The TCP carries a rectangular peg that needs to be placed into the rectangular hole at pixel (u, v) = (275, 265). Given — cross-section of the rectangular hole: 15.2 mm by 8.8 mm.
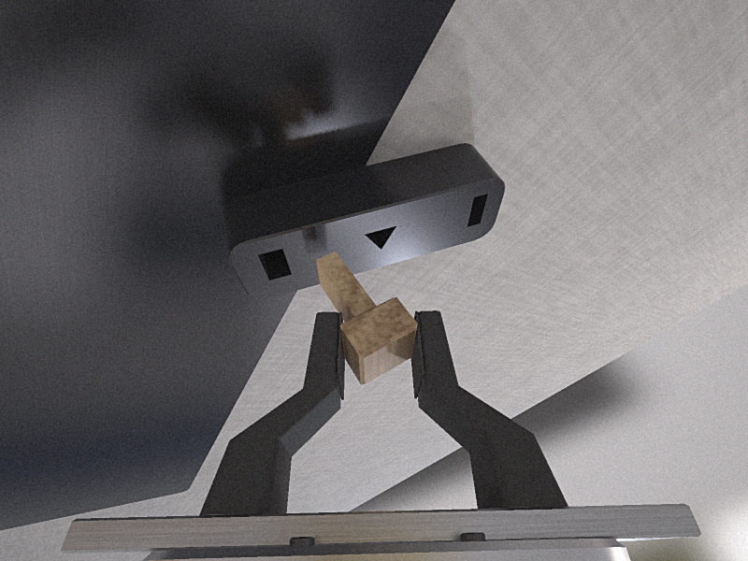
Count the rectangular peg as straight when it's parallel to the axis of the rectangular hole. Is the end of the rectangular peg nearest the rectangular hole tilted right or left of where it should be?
left
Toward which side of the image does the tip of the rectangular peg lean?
Left
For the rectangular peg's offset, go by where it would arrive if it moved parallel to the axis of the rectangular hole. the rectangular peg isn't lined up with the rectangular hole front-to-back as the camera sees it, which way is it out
forward, toward the camera
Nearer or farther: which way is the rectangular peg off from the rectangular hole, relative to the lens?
Nearer
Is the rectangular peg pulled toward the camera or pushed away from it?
pulled
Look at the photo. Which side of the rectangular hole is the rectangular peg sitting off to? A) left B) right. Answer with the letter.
B
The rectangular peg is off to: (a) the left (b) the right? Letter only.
b
